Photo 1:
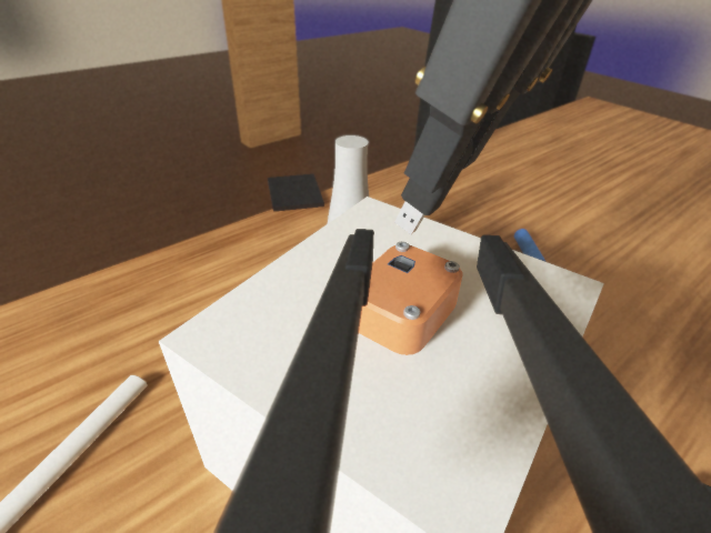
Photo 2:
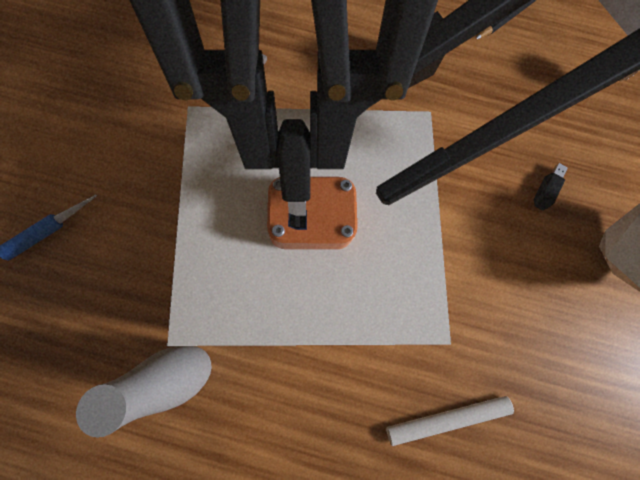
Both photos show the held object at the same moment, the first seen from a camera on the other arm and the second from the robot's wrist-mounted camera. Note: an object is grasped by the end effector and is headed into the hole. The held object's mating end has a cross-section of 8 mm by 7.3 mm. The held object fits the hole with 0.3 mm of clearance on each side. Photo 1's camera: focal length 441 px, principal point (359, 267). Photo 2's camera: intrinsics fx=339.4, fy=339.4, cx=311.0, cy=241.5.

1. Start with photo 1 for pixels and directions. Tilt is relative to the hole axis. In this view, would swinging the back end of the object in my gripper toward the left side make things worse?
No
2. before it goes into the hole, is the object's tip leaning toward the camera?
no
